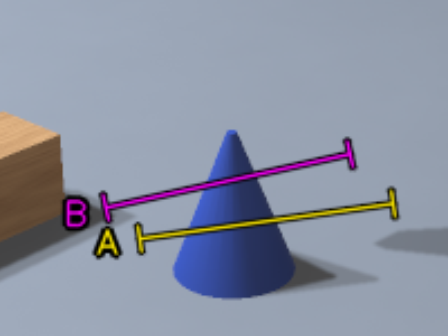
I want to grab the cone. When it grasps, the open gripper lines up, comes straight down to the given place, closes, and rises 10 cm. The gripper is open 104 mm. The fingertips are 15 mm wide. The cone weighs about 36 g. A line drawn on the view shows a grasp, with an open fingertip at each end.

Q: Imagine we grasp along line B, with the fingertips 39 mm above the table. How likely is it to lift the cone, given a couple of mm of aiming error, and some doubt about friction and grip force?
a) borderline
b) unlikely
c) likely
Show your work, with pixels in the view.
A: Open fingertips: (105, 207) and (350, 154)
Way in: clear.
The fingers overlap it by 20 mm from their tips.
Width at the pads: 18 mm
Once gripped, the pads press on it about 20° from head-on.
Weight: about 36 g
Center of mass: (233, 232), 0 mm horizontally from the middle of where it's gripped
The pads can hold that.
Answer: c
